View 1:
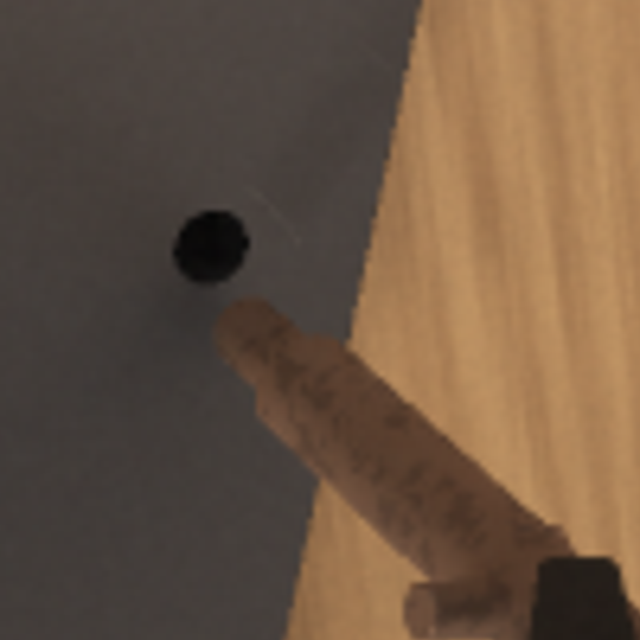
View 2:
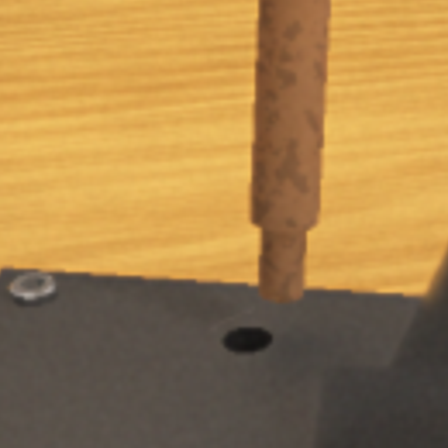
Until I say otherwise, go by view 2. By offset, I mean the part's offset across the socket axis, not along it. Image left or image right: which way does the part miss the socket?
Image right
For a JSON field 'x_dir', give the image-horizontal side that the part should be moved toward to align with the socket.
left
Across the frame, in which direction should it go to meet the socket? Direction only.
left
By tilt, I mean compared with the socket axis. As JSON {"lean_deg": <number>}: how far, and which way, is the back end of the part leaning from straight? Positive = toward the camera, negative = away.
{"lean_deg": -7}
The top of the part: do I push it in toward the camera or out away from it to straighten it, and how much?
In toward the camera, 7 degrees
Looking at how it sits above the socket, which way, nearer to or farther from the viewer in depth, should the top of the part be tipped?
Toward the viewer
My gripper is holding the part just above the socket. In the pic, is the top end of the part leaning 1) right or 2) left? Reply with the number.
1
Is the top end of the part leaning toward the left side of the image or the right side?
Right side
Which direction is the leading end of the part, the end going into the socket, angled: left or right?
left
